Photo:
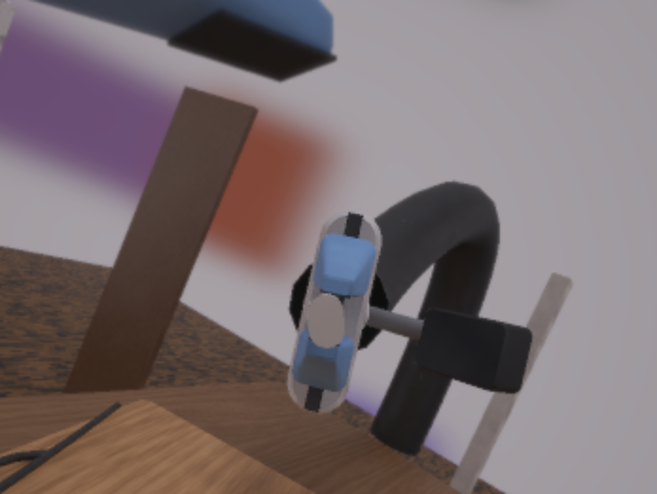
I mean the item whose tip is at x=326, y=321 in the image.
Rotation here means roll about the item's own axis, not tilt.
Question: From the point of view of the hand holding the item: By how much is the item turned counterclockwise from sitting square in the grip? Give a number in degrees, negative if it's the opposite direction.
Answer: -16

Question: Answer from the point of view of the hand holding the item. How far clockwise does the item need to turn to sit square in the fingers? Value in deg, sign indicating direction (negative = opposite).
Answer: -16

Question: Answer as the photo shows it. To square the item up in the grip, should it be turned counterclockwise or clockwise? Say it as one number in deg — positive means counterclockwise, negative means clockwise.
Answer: -16
